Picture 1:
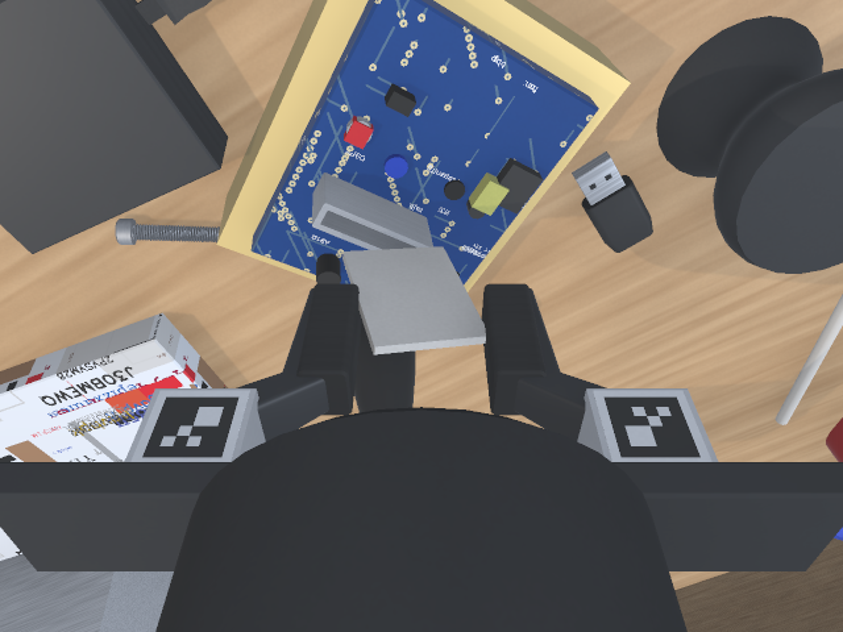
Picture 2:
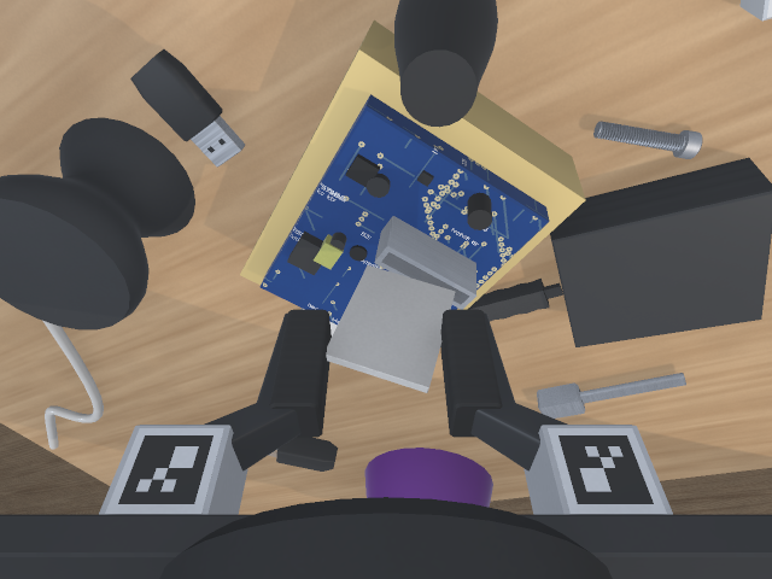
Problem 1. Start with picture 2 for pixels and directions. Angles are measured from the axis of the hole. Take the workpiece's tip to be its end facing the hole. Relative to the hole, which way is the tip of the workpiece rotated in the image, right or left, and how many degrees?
Right, 9.1 degrees
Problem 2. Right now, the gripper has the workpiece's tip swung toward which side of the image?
Right
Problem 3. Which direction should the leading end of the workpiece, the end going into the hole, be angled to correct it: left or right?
left
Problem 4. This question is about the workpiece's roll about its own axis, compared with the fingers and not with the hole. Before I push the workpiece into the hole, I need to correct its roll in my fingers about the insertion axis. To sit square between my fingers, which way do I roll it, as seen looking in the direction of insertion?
Counterclockwise
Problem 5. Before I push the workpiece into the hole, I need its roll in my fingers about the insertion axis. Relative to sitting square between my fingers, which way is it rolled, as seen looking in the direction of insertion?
Clockwise
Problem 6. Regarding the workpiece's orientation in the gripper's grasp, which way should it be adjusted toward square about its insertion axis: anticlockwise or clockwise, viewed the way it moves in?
Anticlockwise
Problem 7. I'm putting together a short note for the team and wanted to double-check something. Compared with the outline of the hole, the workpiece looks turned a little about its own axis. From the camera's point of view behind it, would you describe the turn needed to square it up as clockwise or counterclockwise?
Clockwise
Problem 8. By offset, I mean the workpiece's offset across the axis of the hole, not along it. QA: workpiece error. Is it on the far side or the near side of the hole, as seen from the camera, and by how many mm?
Near side, 1.9 mm
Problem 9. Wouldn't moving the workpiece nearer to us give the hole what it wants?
No
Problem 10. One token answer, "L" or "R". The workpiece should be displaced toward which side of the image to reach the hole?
R
